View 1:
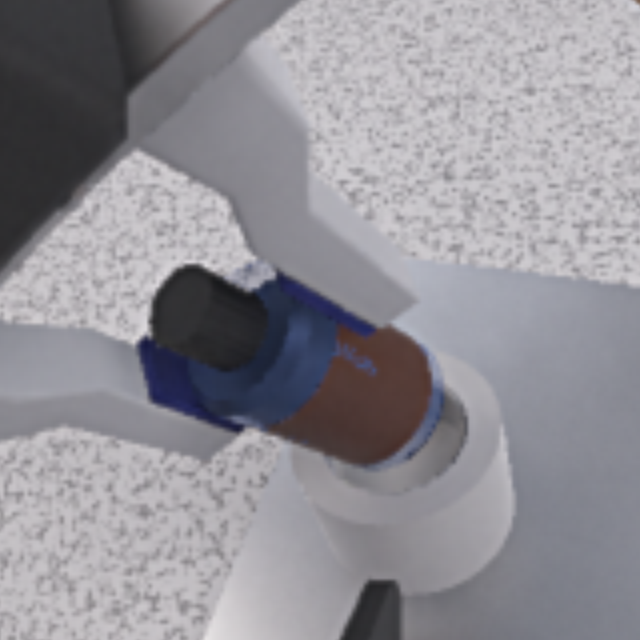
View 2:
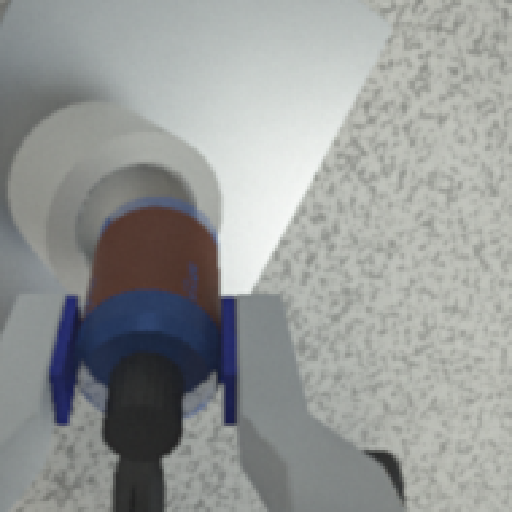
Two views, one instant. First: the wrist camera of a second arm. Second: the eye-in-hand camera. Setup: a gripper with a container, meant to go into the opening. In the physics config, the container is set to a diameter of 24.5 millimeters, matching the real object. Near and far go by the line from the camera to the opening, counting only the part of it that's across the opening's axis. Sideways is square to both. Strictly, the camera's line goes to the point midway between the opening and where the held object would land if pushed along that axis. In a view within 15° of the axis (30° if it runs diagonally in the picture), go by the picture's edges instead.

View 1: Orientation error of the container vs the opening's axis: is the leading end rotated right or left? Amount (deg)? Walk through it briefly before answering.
Leading end at (391, 405)
50 mm back along its center line: (191, 310)
If it were straight, that would be at (326, 191)
The difference has a component of 163.2 px left
At about 7.24 px/mm, that's 163.2 / 7.24 = 22.5 mm
Its tail end leans asin(22.5 / 50) = 27° that way, so its leading end points right
Answer: 27° right
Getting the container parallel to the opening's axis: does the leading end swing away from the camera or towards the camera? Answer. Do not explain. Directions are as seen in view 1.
Towards
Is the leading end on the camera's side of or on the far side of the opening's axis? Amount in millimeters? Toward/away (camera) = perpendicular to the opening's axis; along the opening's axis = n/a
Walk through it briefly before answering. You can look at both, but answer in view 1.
View 1: leading end at (391, 405), opening at (394, 431)
View 2: leading end at (159, 243), opening at (138, 225)
Let g be the gap along the axis, d the offset away from view 1's camera, and s the offset to the right in view 1
s ≈ 0.9 mm
In view 1 it looks 4.5 mm out along the axis: 0.61 g + 0.79 d = 4.5
In view 2 it looks 5.6 mm out along the axis: 0.51 g - 0.64 d + 0.58 s = 5.6
Solving: g = 8.7 mm, d = -1.0 mm
Answer: 1.0 mm to the camera's side
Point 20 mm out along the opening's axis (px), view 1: (372, 362)
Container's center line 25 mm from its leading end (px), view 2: (152, 320)
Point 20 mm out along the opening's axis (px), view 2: (179, 260)
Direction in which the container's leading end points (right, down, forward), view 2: [0.00, -0.54, 0.84]
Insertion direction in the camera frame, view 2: [-0.46, -0.35, 0.82]
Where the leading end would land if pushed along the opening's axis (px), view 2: (142, 228)
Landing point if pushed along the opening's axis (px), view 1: (399, 433)
